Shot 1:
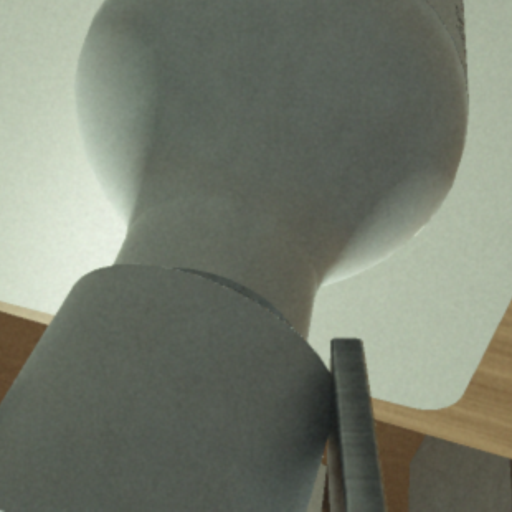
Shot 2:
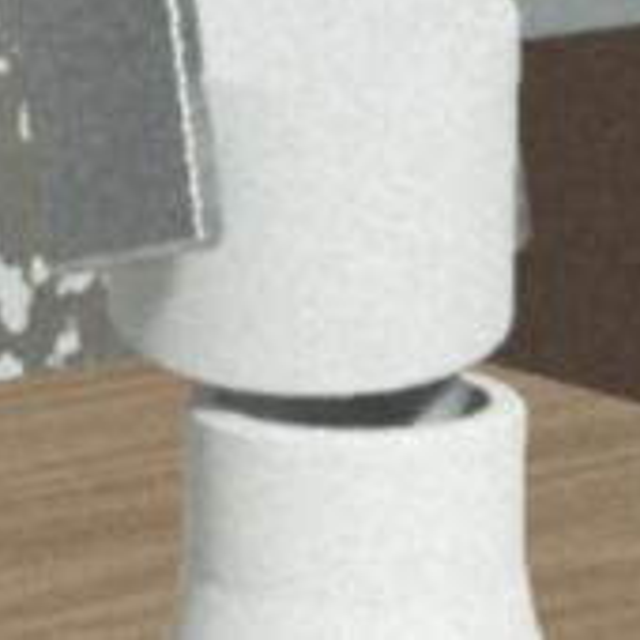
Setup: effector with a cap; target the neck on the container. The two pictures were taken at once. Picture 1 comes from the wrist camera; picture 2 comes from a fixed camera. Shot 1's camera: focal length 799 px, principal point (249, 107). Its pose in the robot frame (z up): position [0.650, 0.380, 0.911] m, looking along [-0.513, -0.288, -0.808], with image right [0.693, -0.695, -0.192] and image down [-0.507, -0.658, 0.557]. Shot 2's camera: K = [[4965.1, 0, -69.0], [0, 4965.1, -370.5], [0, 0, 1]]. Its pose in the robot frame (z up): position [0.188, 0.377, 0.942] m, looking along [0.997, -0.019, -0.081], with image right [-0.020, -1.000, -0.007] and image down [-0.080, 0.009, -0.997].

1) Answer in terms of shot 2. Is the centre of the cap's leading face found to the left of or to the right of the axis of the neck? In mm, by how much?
3.5 mm left
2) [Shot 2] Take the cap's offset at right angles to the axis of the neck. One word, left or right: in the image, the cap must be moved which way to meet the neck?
right
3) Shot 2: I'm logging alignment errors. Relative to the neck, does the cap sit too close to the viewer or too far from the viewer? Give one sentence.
It sits too far from the viewer.
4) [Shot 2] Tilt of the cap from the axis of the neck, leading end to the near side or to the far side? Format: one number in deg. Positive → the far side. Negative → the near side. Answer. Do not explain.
12
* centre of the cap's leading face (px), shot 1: (198, 356)
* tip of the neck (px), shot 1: (194, 349)
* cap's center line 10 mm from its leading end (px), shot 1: (162, 438)
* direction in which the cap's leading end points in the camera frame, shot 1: [0.34, -0.64, 0.69]
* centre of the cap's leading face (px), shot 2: (308, 310)
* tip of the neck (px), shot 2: (352, 397)
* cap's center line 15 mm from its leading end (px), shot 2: (310, 138)
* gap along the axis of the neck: 5.8 mm
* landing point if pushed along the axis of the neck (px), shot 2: (308, 379)
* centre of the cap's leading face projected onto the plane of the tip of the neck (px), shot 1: (210, 317)
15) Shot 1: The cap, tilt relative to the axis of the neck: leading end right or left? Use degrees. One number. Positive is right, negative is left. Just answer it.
7
